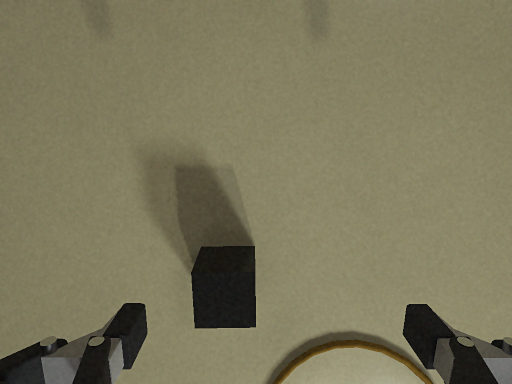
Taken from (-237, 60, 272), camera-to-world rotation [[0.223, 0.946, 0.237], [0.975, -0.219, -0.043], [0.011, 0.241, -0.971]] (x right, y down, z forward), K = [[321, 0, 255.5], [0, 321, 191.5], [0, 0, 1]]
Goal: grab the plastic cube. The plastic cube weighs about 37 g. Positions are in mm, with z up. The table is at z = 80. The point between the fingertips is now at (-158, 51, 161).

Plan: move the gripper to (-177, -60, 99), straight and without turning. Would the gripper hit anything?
Yes.

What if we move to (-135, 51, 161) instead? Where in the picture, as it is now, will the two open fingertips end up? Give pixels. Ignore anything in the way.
(163, 366) and (410, 366)

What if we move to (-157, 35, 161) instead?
(109, 328) and (364, 329)

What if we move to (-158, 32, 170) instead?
(89, 345) and (364, 345)

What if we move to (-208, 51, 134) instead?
(132, 184) and (363, 185)

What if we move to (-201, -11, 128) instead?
(14, 222) and (231, 224)

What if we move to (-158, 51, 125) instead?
(169, 273) and (371, 274)
